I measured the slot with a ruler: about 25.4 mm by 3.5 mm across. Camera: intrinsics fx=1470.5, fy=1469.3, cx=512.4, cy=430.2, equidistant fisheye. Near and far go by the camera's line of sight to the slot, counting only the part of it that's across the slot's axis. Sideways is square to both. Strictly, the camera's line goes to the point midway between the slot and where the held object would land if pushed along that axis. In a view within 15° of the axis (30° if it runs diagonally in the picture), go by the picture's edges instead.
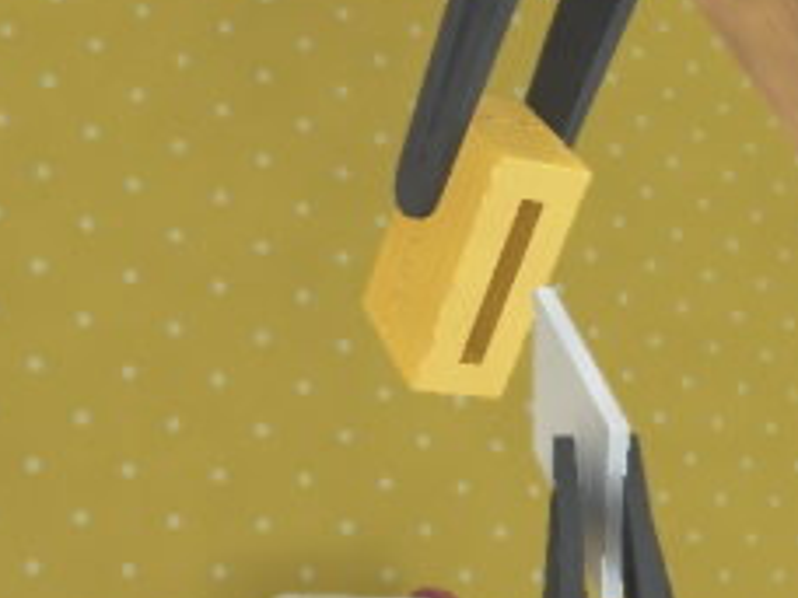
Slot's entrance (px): (500, 284)
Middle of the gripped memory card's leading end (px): (542, 370)
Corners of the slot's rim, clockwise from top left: (522, 198), (545, 202), (481, 365), (458, 363)
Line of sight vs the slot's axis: 37.7 degrees
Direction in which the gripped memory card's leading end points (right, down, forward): [-0.23, -0.54, 0.81]
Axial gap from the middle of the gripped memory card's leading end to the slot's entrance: 16.8 mm
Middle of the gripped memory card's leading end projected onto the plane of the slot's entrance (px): (493, 303)
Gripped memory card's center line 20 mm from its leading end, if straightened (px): (608, 463)
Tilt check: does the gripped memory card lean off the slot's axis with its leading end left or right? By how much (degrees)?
5.2 degrees right
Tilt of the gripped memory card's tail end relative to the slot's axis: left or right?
Left
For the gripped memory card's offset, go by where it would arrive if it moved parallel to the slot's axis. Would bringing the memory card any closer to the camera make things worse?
No
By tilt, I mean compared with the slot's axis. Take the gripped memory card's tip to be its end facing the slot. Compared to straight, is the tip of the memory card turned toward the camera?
No
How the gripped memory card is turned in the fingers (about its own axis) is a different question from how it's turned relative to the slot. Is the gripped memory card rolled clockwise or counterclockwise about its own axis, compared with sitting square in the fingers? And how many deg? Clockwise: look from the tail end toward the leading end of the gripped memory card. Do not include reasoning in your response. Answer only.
0.8 degrees clockwise
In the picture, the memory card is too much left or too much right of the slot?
Too much left
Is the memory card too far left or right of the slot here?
left
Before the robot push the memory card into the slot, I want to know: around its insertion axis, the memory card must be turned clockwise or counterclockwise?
Clockwise
